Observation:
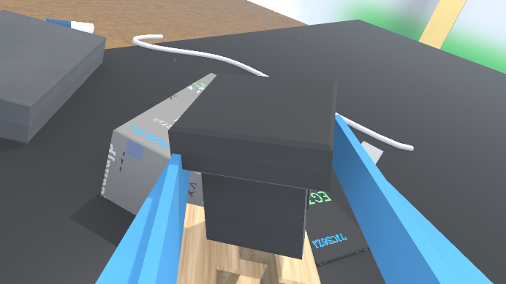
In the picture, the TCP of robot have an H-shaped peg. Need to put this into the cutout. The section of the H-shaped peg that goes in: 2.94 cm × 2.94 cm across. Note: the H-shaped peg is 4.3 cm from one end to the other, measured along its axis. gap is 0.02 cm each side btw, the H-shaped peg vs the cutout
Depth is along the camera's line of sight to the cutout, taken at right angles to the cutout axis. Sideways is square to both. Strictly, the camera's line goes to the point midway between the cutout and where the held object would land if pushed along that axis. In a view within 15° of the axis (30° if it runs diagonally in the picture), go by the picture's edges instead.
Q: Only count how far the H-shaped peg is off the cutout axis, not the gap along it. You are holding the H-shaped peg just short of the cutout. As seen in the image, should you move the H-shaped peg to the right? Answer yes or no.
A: Yes
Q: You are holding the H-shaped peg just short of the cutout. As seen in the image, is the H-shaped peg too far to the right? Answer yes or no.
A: No
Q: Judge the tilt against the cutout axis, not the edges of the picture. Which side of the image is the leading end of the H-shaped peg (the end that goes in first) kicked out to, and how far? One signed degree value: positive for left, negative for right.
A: -17°
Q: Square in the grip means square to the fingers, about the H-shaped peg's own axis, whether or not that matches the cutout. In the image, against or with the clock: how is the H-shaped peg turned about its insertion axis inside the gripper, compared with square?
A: with the clock
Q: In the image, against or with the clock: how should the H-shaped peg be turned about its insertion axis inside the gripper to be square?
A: against the clock
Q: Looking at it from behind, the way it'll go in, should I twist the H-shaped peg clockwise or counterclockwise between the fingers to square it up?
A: counterclockwise
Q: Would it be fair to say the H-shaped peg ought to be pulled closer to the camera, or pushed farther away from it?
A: pulled
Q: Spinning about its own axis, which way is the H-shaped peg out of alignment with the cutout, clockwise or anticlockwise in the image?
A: It's out clockwise.
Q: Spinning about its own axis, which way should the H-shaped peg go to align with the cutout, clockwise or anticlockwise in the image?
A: It should go anticlockwise.
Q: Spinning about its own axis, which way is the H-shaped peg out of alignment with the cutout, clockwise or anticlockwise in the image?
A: It's out clockwise.
